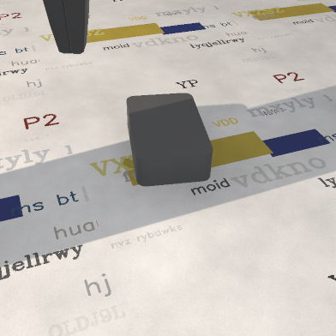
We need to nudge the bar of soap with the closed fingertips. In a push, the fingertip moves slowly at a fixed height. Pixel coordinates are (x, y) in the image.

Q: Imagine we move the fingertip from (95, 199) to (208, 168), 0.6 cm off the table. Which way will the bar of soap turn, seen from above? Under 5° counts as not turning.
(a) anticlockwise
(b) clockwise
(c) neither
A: a
